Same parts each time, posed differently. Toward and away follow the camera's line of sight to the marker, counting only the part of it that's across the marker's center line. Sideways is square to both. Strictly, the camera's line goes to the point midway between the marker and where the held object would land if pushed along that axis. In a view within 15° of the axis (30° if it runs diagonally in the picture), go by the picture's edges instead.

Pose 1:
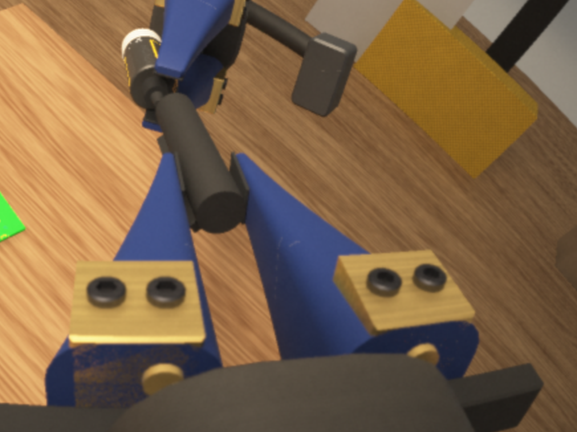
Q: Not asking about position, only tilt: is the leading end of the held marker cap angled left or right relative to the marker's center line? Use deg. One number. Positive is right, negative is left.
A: -3
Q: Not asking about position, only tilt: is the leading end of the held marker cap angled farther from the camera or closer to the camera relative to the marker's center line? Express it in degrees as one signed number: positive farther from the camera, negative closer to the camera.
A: -3
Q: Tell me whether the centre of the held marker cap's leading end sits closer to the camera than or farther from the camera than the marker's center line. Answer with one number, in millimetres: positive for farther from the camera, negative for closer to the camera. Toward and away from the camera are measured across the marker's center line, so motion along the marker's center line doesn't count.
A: 3.3
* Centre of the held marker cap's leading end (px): [174, 110]
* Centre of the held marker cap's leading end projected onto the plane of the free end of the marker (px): [174, 109]

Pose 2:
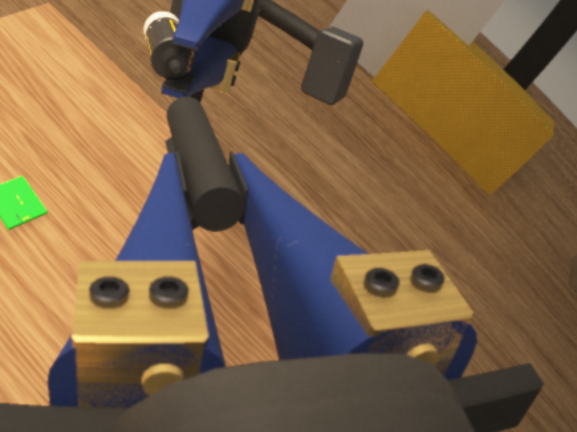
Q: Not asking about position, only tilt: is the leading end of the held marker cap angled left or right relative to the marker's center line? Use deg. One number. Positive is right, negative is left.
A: -1
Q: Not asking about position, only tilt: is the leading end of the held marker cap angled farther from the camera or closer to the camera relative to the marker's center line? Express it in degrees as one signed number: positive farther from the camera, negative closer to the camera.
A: -1
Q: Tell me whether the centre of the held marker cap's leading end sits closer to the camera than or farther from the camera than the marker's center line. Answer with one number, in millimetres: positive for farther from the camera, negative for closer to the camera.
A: 6.3
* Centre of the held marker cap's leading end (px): [185, 114]
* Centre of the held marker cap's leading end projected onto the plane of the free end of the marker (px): [177, 87]

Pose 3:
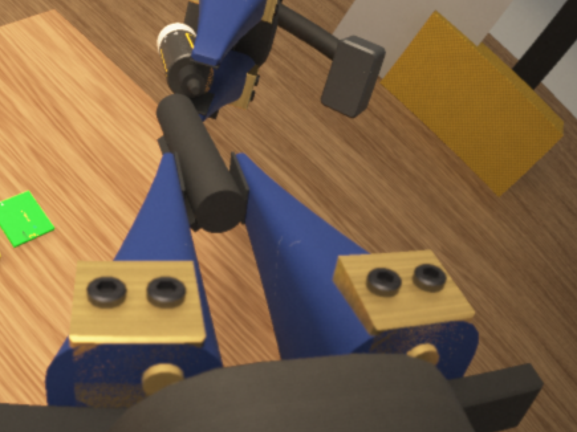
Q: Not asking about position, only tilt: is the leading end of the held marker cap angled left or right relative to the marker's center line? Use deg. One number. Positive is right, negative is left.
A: -5
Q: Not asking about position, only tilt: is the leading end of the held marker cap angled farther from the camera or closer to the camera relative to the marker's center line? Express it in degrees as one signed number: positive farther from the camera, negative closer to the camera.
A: -5
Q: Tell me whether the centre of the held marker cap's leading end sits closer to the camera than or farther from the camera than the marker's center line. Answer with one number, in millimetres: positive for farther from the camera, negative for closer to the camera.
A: 2.3
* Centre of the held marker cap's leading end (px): [174, 111]
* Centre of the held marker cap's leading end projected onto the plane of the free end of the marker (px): [173, 104]

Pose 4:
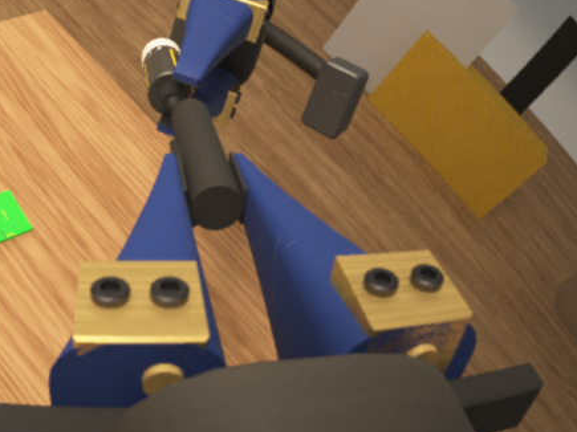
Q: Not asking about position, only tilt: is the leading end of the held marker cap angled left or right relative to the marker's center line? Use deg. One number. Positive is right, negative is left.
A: 0
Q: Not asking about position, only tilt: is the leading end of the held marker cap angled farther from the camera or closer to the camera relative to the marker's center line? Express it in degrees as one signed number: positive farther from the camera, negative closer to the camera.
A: 0
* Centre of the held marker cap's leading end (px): [190, 116]
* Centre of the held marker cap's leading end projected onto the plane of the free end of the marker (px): [187, 107]

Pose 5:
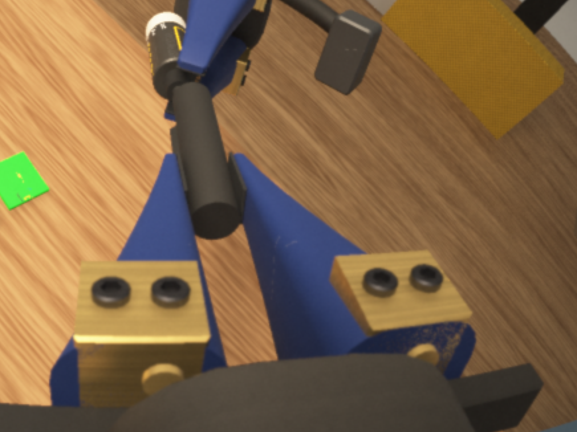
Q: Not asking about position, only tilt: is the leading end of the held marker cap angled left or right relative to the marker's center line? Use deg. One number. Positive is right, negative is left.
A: 1
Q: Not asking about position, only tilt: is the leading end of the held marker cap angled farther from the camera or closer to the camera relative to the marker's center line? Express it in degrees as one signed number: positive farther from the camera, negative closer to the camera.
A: -3
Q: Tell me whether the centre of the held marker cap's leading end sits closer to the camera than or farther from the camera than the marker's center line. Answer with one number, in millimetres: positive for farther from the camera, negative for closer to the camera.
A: -1.2
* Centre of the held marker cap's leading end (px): [191, 98]
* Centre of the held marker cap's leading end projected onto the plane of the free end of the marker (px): [190, 94]

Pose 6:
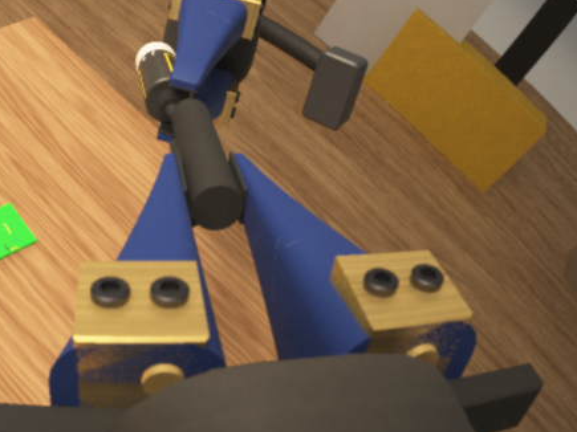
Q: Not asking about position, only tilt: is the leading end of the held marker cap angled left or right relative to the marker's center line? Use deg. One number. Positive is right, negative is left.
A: 2
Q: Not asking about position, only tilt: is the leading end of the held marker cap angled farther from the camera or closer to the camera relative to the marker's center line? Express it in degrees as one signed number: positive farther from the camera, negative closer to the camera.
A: 1
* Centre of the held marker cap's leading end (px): [190, 116]
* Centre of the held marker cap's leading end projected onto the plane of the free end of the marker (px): [190, 115]

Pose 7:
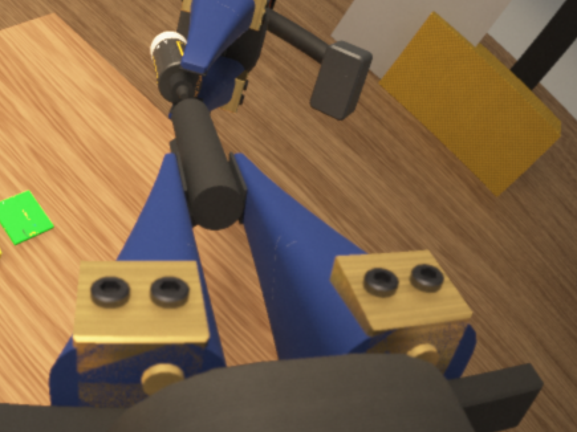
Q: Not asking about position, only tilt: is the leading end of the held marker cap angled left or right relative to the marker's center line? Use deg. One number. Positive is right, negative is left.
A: 0
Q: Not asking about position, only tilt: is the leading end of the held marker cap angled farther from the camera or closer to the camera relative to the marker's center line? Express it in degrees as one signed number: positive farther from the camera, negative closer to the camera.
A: 0
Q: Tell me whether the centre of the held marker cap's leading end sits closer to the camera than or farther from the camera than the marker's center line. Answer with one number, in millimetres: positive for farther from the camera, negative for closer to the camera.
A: 0.0
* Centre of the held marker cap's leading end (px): [190, 116]
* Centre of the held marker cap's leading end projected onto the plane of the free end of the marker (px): [184, 96]
